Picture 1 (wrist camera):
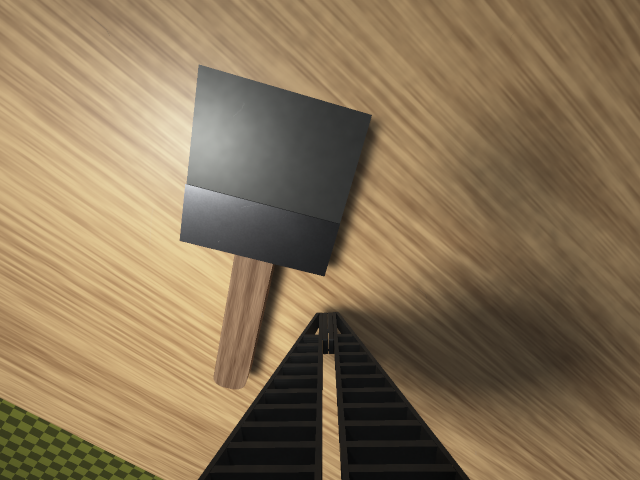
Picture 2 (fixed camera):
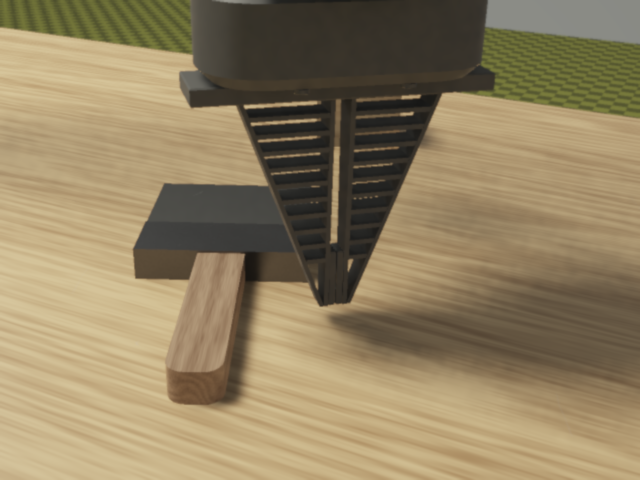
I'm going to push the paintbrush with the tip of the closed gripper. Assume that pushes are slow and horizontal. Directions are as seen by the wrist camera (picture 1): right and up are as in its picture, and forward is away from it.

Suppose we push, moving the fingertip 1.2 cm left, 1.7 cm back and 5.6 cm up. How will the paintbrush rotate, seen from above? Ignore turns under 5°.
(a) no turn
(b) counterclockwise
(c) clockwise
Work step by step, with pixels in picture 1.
The push goes from [327, 319] to [303, 208].
In picture 1, it goes mostly up.
The center of mass is at [261, 229].
The push's line passes right of the center of mass.
Pushing up, right of the center of mass, turns it counterclockwise.
Answer: b

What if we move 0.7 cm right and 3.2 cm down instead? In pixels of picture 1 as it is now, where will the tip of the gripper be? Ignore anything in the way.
[341, 380]
